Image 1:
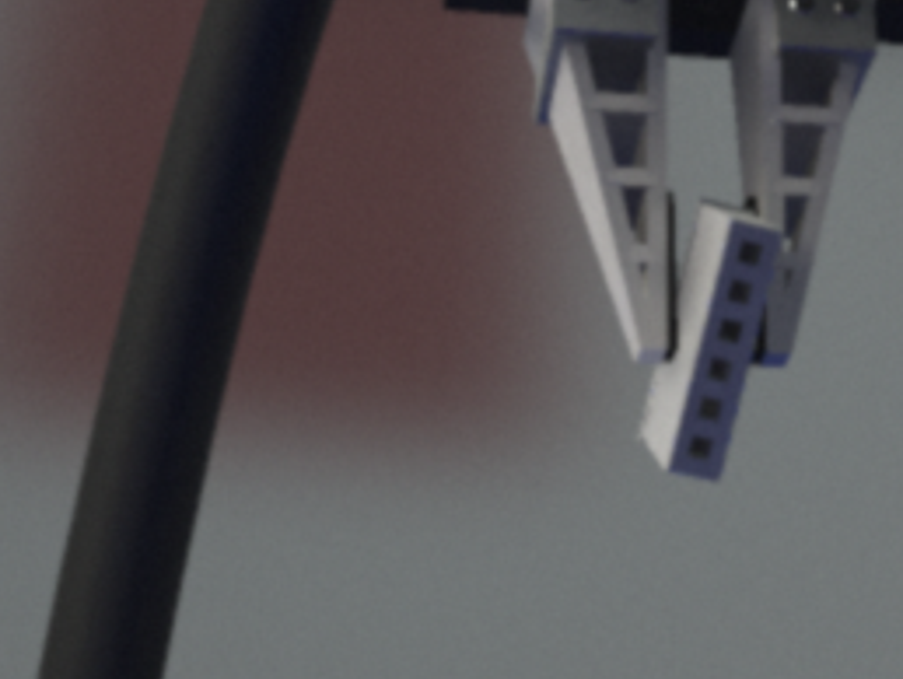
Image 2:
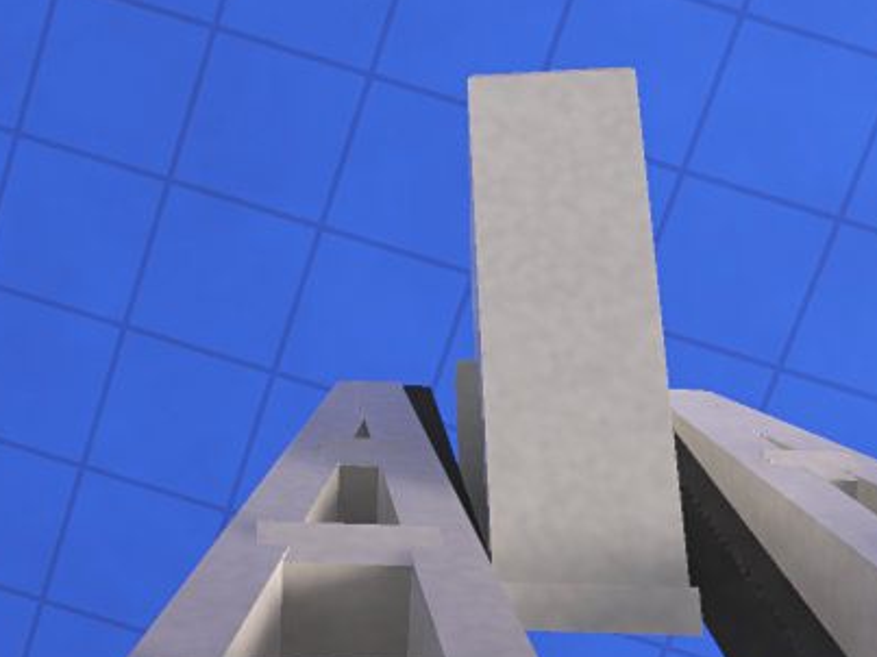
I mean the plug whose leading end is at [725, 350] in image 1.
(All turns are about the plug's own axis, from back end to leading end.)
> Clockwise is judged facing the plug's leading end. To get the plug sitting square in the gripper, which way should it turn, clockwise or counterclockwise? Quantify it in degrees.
Counterclockwise, 10 degrees
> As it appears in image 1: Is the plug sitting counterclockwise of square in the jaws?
No
